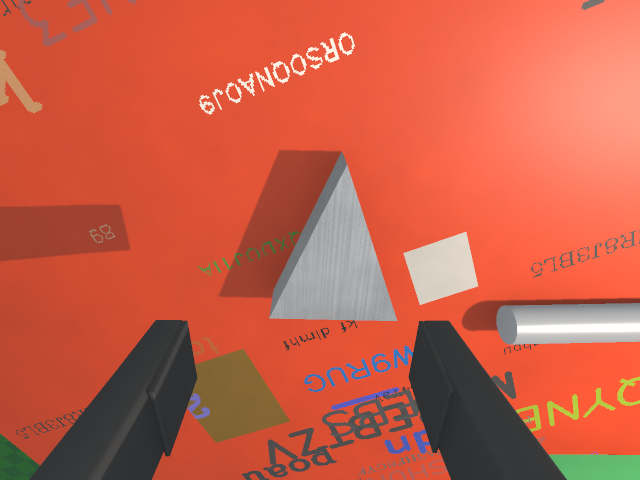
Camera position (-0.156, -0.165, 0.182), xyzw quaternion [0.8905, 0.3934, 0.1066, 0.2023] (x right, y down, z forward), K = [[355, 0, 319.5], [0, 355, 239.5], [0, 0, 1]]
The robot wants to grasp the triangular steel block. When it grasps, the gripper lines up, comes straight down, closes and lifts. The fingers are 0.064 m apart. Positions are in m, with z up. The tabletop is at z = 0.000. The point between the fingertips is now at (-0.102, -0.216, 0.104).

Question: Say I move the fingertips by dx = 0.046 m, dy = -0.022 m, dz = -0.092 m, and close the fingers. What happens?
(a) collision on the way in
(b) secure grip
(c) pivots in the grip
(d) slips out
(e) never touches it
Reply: a

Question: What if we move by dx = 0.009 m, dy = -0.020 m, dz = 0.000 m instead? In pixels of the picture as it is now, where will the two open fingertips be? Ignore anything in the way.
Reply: (173, 398) and (378, 397)

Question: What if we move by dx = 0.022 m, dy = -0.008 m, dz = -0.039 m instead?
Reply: (250, 321) and (403, 321)

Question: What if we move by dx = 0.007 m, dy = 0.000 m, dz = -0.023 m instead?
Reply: (227, 313) and (407, 314)

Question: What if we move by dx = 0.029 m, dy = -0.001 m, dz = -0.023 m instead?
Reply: (270, 348) and (438, 348)
